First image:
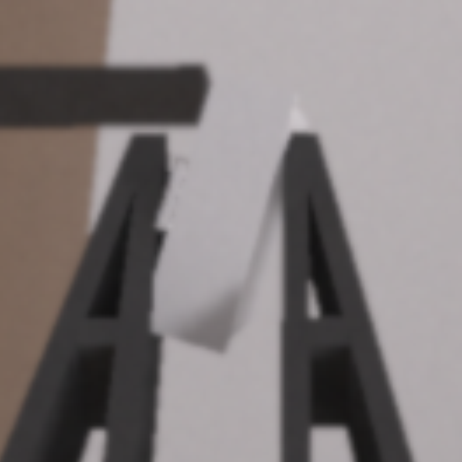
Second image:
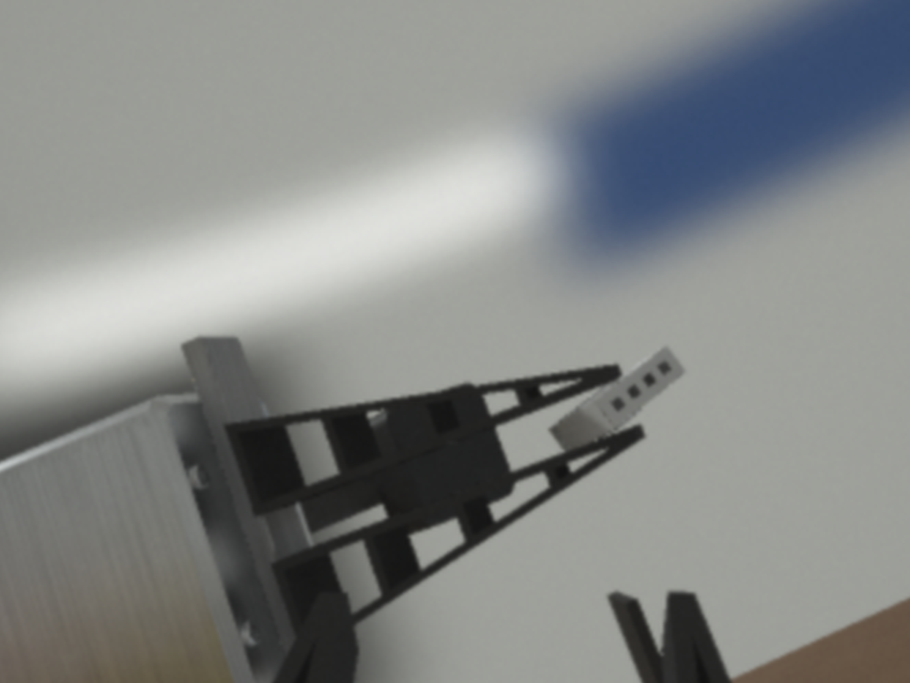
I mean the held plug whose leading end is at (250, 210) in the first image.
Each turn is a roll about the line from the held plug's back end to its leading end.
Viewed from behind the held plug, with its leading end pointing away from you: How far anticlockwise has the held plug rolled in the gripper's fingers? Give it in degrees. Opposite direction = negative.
-16
